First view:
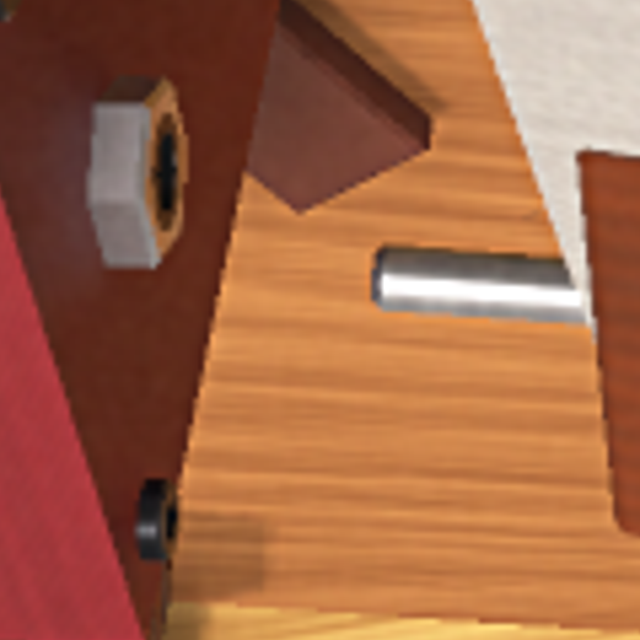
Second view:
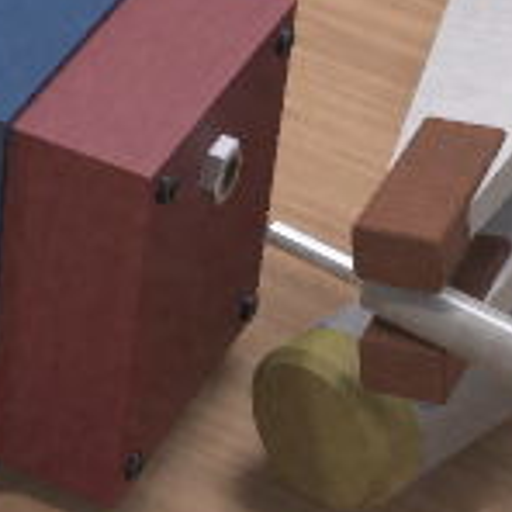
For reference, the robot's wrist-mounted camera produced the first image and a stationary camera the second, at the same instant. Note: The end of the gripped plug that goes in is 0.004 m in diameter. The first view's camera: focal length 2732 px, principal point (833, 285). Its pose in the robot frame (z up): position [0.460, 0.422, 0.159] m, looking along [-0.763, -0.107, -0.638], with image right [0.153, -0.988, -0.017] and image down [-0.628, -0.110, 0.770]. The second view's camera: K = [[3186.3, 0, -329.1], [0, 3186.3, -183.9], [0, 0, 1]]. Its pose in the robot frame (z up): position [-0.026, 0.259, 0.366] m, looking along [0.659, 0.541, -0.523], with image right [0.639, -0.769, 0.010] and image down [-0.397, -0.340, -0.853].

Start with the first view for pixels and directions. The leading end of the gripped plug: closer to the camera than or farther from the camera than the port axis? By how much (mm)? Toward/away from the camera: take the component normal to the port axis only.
farther, 7.1 mm
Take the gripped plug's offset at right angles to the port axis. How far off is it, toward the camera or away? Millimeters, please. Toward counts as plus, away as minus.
-7.1 mm
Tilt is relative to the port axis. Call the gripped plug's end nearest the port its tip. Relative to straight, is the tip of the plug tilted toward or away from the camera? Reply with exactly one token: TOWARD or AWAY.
TOWARD
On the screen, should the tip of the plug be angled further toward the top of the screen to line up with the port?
No
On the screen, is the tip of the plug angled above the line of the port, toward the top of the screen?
Yes
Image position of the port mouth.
(166, 172)
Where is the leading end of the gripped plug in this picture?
(372, 276)
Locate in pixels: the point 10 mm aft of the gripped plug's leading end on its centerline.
(542, 288)
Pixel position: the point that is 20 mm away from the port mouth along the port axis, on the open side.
(519, 181)
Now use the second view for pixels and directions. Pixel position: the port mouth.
(229, 174)
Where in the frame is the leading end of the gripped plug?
(269, 229)
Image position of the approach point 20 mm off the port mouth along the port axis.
(349, 217)
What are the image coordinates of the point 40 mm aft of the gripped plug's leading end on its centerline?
(505, 346)
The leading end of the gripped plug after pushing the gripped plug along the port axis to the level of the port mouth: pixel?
(206, 206)
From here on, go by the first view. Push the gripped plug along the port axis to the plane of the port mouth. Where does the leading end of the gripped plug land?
(192, 271)
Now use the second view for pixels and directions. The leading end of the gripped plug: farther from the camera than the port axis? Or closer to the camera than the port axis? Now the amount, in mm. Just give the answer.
closer, 6.9 mm
